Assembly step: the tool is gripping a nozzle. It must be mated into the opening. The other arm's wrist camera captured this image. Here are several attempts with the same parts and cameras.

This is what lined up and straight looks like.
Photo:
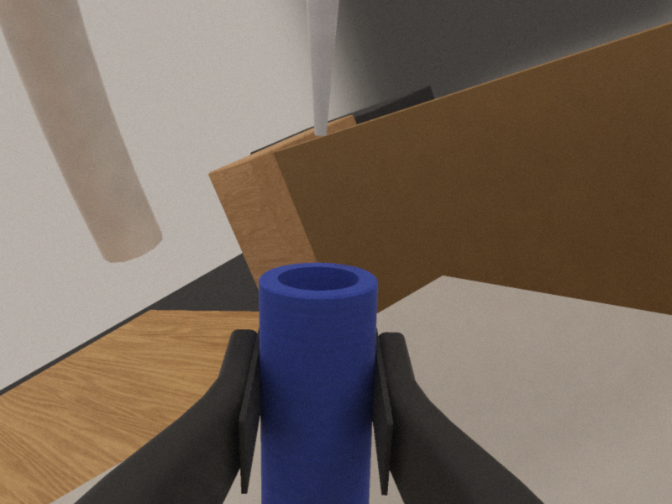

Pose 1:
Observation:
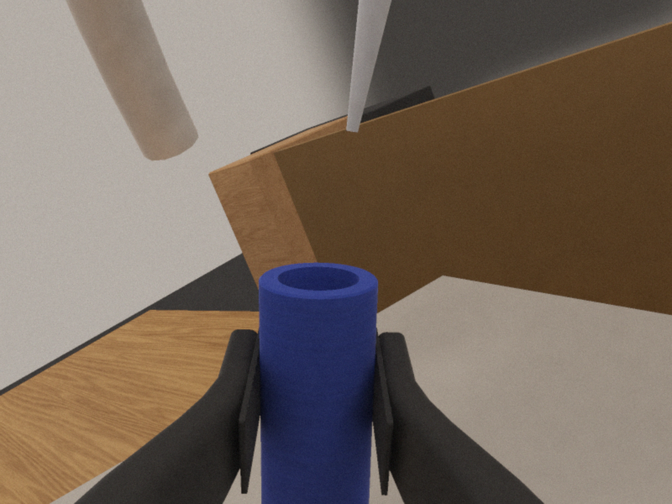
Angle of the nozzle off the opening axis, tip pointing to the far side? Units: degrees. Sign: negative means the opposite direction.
-4

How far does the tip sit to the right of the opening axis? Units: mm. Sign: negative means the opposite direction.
6

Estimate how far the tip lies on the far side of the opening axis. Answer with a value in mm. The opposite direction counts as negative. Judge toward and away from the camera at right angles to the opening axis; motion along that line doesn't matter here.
1

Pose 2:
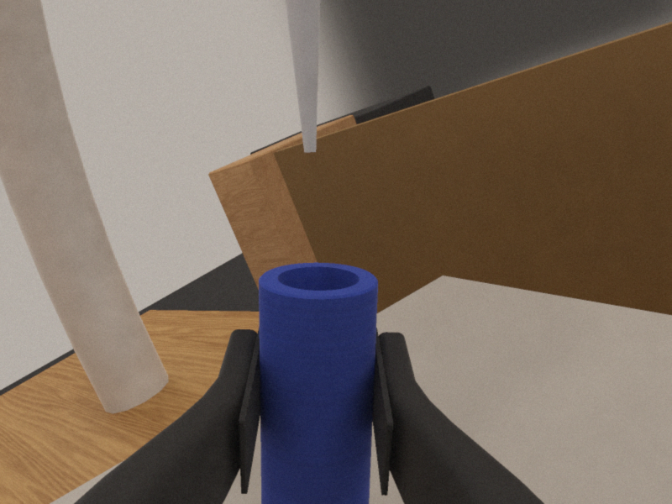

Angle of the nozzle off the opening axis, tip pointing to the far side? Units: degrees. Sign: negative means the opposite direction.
-3

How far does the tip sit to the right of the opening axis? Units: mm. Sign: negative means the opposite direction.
-2

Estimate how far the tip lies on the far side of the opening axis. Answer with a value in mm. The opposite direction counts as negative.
0

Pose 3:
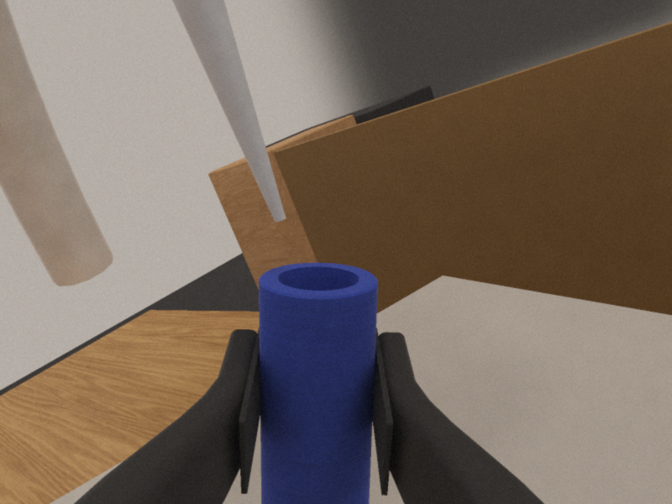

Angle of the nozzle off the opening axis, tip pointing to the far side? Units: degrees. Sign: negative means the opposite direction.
-2

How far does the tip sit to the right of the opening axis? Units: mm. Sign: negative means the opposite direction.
-7

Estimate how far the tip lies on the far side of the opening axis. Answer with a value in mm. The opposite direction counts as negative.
-1

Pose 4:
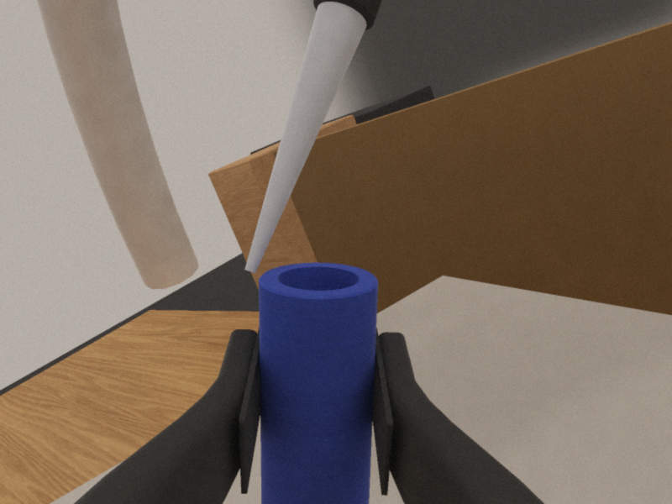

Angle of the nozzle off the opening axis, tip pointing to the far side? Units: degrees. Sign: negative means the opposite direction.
-18

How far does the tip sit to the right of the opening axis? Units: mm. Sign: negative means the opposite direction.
-13

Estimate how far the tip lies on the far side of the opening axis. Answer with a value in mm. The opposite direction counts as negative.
2

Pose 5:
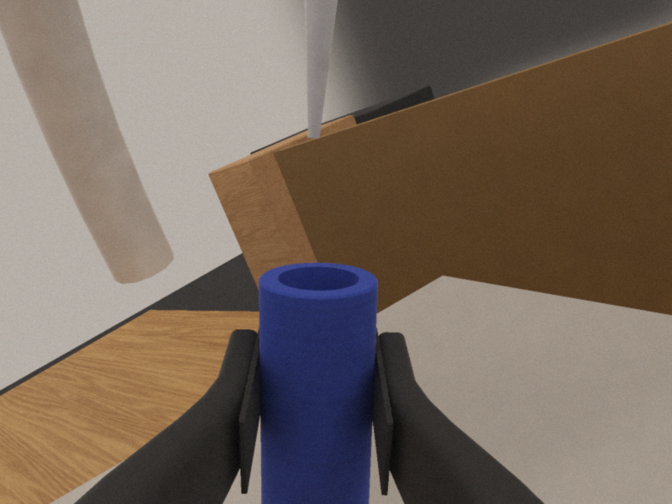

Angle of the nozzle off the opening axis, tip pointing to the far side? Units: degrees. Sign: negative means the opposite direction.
2

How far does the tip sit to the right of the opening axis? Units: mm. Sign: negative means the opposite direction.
-1

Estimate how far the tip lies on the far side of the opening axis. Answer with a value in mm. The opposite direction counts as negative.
1

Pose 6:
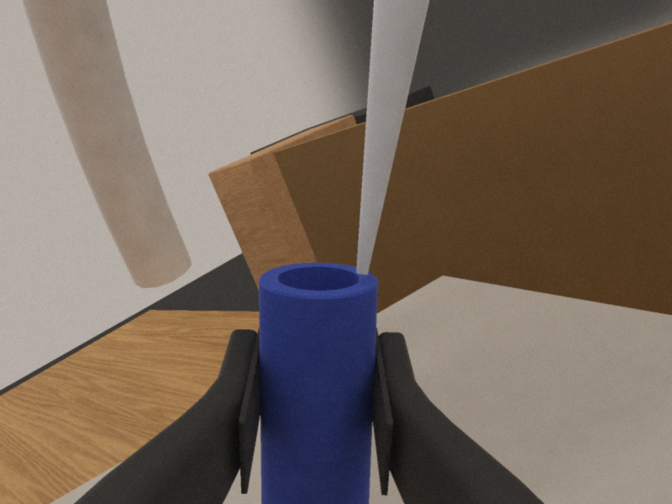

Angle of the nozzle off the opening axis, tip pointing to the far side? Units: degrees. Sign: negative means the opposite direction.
-8

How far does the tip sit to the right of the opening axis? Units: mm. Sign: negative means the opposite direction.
8

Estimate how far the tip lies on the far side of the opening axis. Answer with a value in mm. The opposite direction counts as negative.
-3

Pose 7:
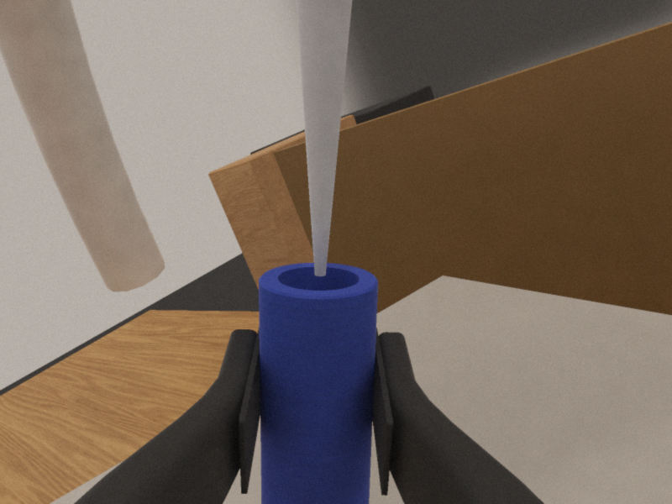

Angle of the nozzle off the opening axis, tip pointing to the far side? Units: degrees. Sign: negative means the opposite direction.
0

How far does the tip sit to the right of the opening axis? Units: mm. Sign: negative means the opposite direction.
0

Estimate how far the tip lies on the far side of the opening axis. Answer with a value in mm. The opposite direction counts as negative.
2
